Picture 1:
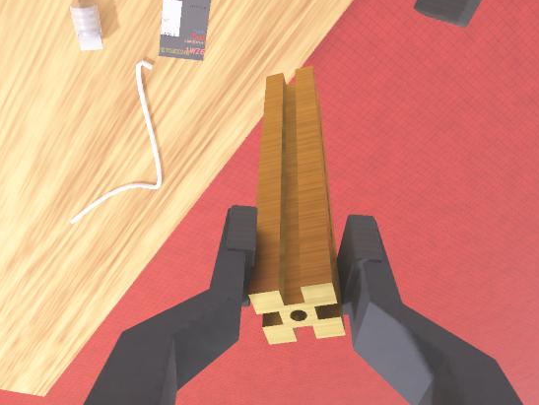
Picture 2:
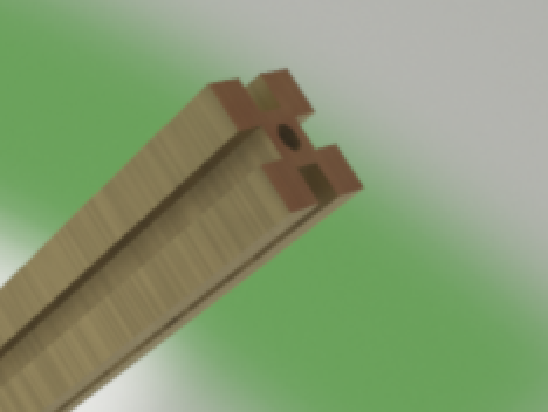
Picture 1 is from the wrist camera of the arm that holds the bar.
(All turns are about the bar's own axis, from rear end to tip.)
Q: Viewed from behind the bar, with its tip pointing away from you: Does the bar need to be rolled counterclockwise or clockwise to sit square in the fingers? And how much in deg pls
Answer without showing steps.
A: clockwise, 19.7 degrees
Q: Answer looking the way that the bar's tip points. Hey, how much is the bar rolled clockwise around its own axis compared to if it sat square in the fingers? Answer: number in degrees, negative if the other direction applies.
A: -19.7
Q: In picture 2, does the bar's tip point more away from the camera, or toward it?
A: toward
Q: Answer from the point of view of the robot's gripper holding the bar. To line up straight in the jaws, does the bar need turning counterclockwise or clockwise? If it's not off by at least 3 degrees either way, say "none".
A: clockwise
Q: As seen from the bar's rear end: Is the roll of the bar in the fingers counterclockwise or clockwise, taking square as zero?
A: counterclockwise
